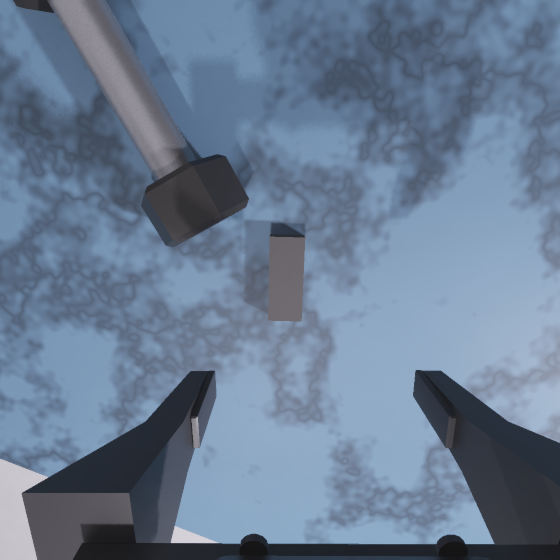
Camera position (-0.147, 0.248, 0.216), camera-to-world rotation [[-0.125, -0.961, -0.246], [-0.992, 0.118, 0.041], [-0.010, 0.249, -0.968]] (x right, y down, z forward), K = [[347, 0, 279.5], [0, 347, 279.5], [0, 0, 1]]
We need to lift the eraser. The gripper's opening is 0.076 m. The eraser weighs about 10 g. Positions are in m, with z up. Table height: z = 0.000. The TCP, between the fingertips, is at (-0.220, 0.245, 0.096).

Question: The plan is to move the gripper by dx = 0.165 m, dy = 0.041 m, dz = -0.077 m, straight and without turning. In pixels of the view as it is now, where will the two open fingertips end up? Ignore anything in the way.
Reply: (105, 7) and (261, 5)

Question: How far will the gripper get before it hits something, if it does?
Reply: About 0.148 m
